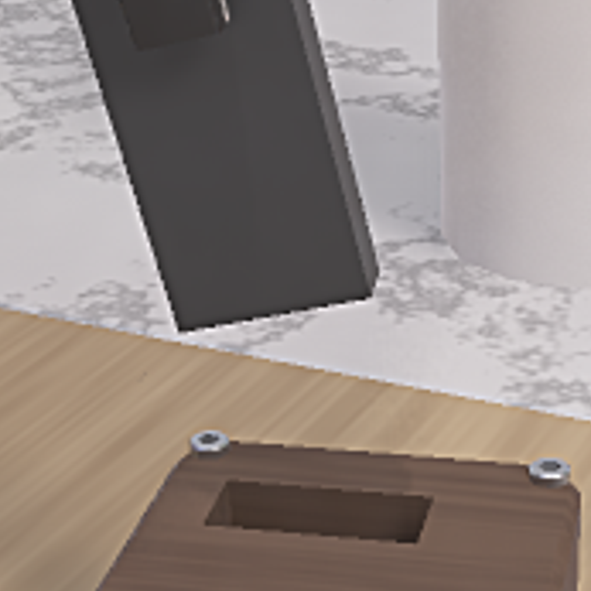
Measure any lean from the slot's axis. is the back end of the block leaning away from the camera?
yes

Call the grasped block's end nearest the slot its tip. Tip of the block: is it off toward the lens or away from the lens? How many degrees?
Toward the lens, 4°

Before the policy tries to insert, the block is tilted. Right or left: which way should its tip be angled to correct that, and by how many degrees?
Left, 12 degrees

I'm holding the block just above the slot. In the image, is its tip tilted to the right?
Yes

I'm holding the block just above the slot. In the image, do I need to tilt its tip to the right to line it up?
No

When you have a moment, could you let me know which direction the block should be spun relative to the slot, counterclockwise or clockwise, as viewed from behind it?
Clockwise

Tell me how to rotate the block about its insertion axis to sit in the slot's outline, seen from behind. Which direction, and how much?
Clockwise, 4 degrees

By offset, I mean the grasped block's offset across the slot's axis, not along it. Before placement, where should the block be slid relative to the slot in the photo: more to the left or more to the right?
It should be slid more to the right.

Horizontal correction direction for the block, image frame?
right

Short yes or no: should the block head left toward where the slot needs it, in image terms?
No
